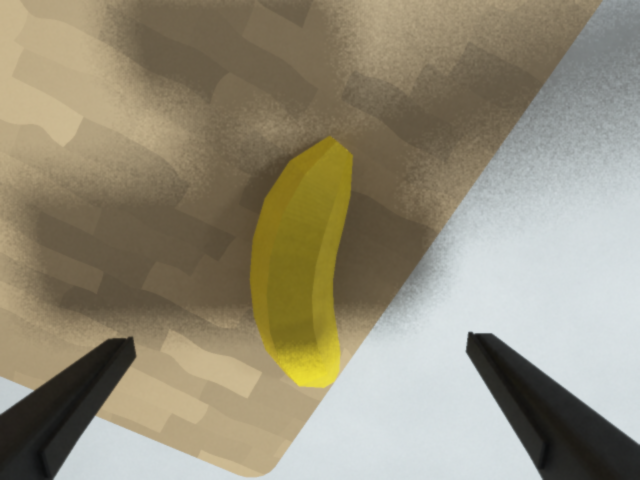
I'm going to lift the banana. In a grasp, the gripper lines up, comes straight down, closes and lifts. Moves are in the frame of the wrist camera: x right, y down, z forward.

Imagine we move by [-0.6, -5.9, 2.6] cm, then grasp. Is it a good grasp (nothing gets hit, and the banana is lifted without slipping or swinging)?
No
